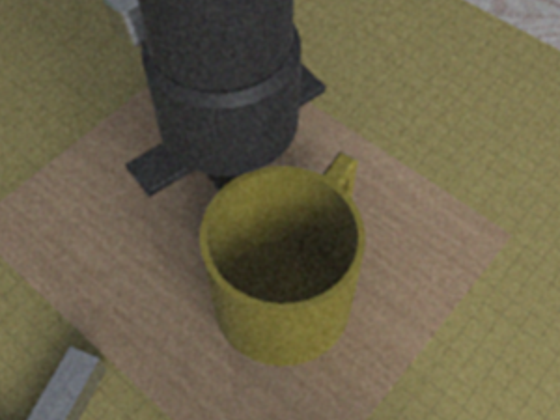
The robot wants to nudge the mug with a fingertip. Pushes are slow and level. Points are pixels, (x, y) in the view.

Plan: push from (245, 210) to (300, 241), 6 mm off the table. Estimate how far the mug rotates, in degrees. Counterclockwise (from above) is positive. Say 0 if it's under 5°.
-13
